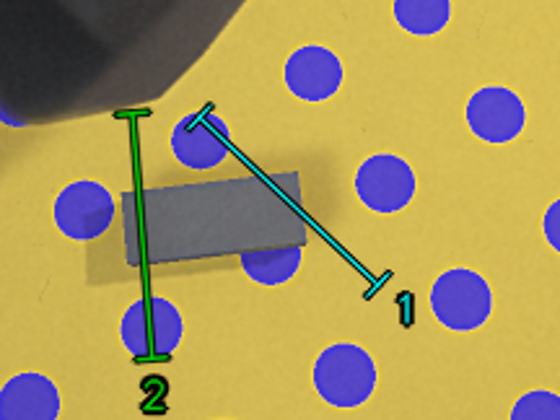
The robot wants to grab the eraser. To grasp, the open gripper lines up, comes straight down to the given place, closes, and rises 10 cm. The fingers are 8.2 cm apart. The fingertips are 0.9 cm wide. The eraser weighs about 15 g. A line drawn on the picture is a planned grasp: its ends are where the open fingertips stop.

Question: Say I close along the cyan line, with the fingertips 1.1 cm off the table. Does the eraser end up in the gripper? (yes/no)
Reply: no
